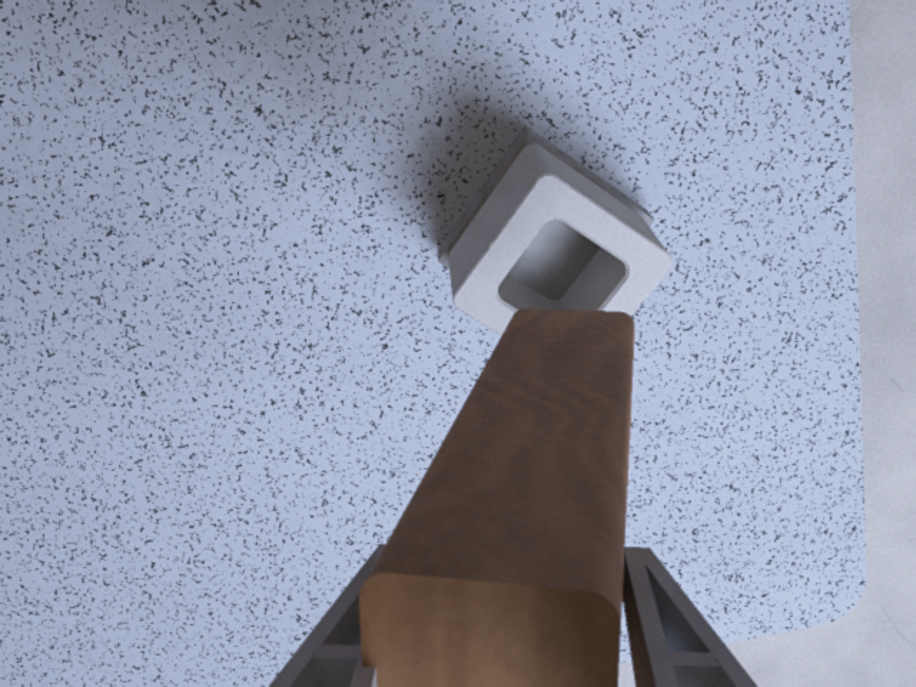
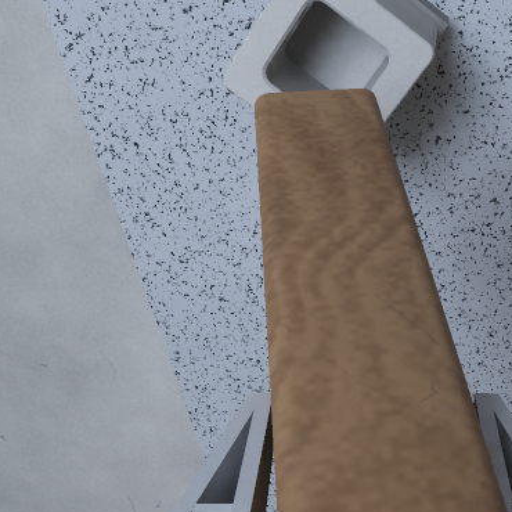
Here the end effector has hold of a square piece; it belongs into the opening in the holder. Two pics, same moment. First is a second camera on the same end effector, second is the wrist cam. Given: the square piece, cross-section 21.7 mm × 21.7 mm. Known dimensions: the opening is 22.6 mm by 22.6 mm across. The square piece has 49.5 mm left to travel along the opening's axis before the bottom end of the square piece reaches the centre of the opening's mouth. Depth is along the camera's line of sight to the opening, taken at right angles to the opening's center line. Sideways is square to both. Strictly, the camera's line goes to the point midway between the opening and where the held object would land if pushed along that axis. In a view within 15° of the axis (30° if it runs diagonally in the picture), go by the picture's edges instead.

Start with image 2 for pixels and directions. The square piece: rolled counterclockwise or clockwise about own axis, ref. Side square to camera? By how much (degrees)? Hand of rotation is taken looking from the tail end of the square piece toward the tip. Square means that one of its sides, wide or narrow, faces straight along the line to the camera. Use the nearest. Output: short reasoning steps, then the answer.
Across its tip, its midline runs from (258, 150) to (376, 143)
Square to the camera, that would run from (259, 156) to (376, 137)
So it's rolled about 7° clockwise
Final answer: Clockwise, 7°
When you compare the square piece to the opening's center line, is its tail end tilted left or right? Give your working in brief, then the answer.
Tip at (317, 146)
50 mm back along its center line: (347, 315)
If it were straight, that would be at (259, 268)
The difference has a component of 100.7 px right
At about 7.38 px/mm, that's 100.7 / 7.38 = 13.6 mm
Its tail end leans asin(13.6 / 50) = 16° that way, so its tip points left
Final answer: Right
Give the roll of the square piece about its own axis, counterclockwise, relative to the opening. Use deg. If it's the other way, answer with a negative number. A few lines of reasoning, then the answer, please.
Across its tip, its midline runs from (258, 150) to (376, 143)
Matched to the opening, that would run from (266, 117) to (365, 174)
So it's rolled about 36° counterclockwise
Final answer: 36
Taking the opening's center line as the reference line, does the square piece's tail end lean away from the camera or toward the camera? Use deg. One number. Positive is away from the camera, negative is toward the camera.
1
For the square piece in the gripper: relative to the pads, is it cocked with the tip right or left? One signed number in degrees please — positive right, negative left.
-8
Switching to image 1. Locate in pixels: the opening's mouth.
(562, 281)
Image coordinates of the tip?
(571, 369)
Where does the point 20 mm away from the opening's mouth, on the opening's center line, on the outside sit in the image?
(576, 316)
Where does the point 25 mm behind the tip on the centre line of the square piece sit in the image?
(558, 416)
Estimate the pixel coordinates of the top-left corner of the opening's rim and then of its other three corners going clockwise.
(552, 214), (632, 268), (571, 344), (492, 295)
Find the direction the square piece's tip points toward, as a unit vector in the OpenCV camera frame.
[0.19, -0.28, 0.94]
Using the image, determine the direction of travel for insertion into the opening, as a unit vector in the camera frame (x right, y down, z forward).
[-0.04, -0.42, 0.90]
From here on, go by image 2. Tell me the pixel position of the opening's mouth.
(326, 67)
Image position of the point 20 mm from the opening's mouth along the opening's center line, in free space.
(312, 90)
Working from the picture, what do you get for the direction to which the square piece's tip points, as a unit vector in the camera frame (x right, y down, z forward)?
[-0.13, -0.63, 0.76]
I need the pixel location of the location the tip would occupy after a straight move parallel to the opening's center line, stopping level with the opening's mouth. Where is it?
(350, 78)
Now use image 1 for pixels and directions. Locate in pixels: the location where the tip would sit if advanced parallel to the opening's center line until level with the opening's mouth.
(537, 272)
